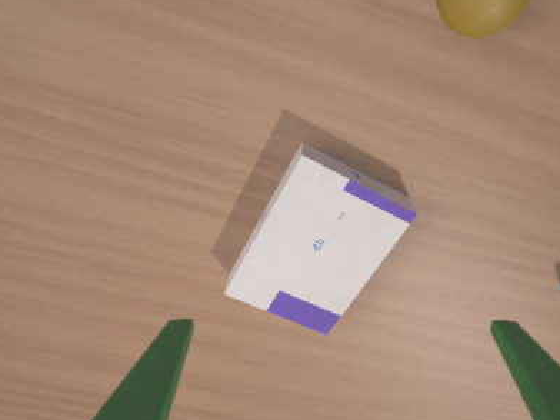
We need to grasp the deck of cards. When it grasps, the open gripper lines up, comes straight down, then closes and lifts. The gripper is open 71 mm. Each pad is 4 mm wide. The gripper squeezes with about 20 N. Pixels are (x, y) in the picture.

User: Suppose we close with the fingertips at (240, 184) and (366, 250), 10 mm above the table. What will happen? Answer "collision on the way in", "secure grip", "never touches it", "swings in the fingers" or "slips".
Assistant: collision on the way in
